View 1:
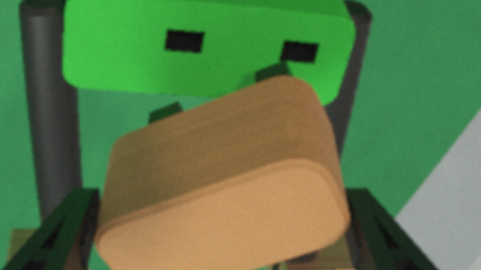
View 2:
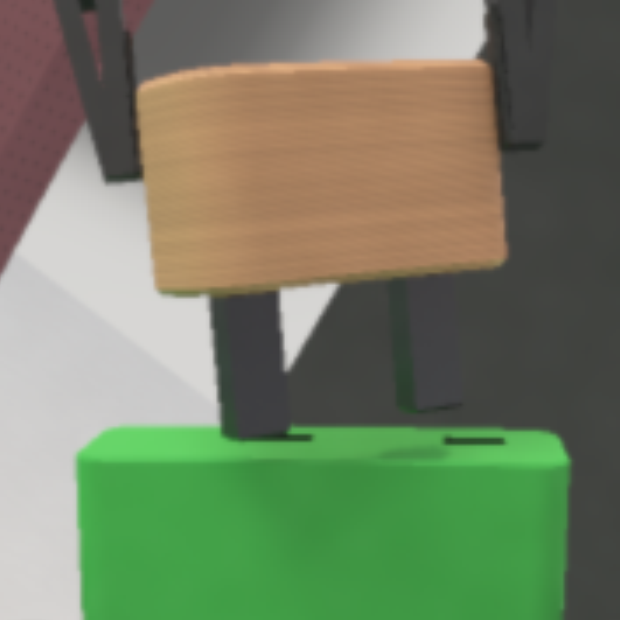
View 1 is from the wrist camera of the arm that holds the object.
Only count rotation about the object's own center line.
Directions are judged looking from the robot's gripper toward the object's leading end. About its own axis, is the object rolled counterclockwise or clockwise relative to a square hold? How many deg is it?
Counterclockwise, 25°
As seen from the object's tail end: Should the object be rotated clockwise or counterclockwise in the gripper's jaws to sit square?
Clockwise
